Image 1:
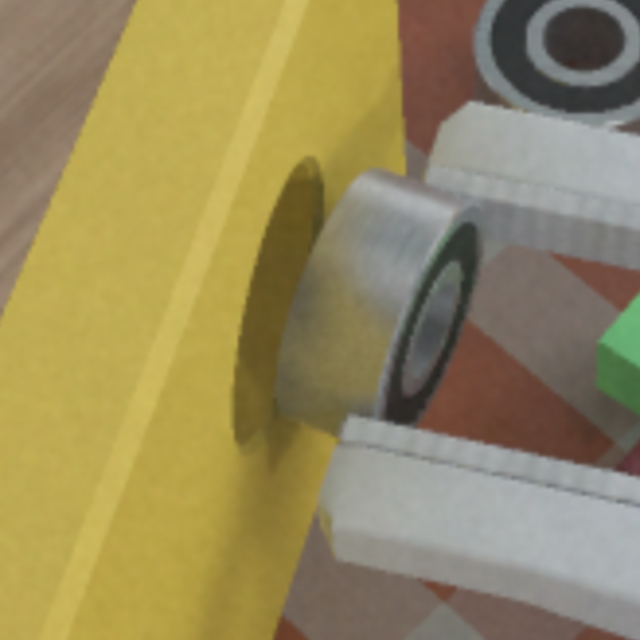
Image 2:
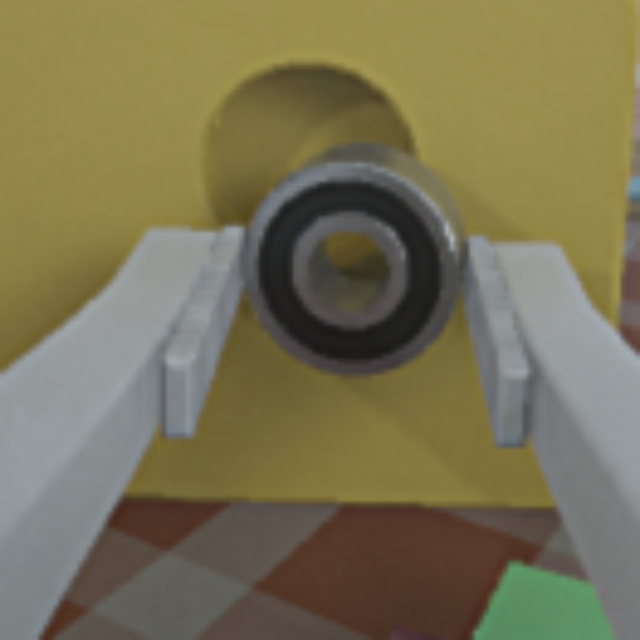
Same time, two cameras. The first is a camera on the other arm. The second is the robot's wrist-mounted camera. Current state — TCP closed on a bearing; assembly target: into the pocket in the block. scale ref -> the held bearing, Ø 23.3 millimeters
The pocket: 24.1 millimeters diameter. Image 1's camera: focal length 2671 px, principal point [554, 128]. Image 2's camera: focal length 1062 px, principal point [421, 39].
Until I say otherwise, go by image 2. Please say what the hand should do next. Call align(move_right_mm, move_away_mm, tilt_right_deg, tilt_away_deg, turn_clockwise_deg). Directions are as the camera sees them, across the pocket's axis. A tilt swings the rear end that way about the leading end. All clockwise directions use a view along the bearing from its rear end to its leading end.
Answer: align(-7.4, -6.9, 9, -1, 0)
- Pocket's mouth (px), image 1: [279, 305]
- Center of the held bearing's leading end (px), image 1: [335, 293]
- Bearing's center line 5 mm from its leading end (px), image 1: [387, 312]
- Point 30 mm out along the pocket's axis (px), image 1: [630, 379]
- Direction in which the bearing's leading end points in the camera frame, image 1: [-0.92, -0.32, 0.21]
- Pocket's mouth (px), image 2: [307, 171]
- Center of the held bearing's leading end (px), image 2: [363, 243]
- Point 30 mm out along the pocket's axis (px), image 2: [286, 258]
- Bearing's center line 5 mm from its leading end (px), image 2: [356, 258]
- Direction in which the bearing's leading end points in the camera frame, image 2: [0.12, -0.12, 0.99]
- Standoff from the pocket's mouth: 2.4 mm
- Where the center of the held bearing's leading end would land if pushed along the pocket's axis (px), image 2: [364, 237]
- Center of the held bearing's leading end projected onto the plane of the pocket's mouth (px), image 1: [308, 287]
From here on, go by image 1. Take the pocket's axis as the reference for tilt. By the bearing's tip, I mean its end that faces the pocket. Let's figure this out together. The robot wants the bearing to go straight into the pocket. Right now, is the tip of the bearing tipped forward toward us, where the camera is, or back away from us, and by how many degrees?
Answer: Back away from us, 5 degrees.
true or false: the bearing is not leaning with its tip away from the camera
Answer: false
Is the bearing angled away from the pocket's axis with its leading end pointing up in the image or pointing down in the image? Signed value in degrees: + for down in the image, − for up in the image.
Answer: -8
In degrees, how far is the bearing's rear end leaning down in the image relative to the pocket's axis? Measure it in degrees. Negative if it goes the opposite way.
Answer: +8
